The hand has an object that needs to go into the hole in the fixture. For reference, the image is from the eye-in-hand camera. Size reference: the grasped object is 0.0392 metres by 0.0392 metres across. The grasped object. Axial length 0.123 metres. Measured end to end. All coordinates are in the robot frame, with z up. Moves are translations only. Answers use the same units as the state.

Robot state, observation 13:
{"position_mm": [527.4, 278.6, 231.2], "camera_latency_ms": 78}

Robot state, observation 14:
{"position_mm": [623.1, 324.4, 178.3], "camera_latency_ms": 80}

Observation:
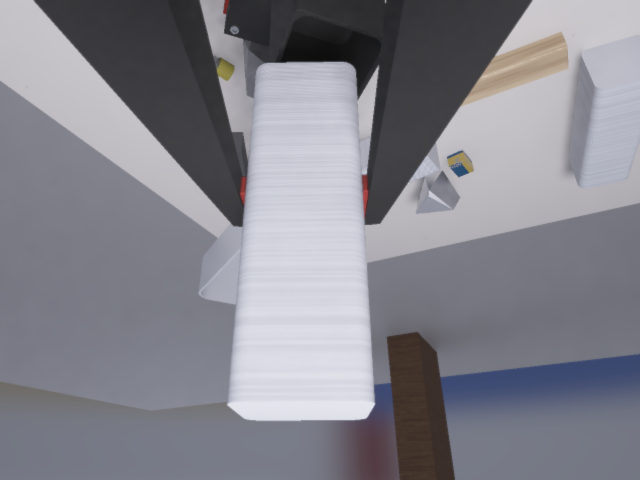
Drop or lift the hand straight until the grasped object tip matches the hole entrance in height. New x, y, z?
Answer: [623.1, 324.4, 156.0]

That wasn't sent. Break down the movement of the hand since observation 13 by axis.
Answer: [95.7, 45.8, -52.9]

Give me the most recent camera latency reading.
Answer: 80 ms

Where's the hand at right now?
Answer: [623.1, 324.4, 178.3]

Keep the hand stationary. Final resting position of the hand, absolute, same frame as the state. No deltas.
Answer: [623.1, 324.4, 178.3]
